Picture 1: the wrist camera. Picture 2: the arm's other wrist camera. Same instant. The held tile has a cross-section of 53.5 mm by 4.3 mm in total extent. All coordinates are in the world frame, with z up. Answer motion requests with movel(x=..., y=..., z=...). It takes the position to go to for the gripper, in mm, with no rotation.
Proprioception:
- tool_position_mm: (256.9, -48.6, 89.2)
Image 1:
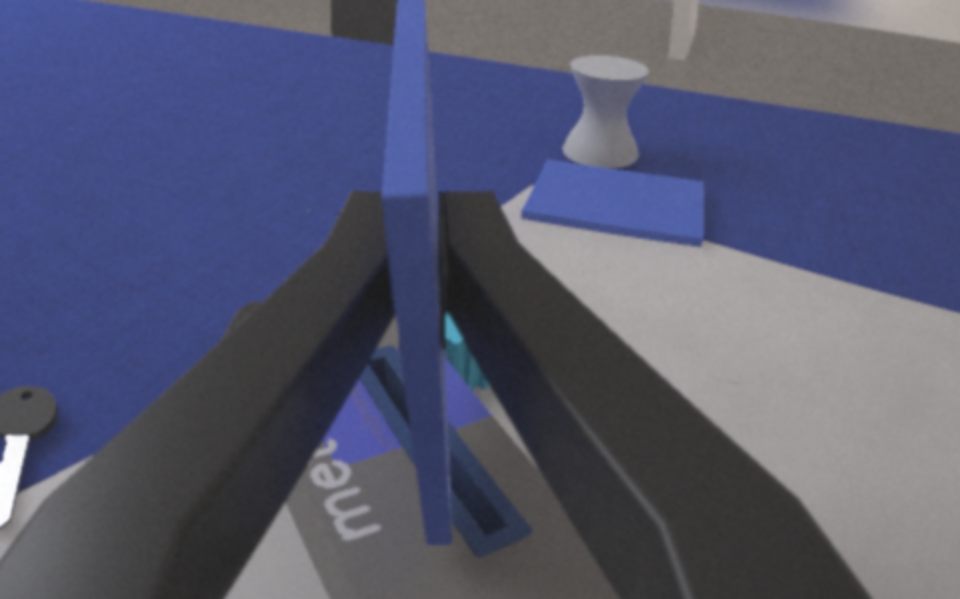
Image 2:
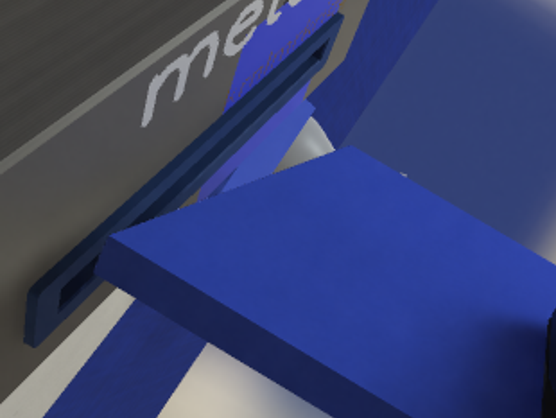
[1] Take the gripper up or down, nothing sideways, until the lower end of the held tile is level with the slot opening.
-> movel(x=256.9, y=-48.6, z=82.4)
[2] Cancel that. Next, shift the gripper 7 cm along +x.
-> movel(x=326.9, y=-48.6, z=89.2)
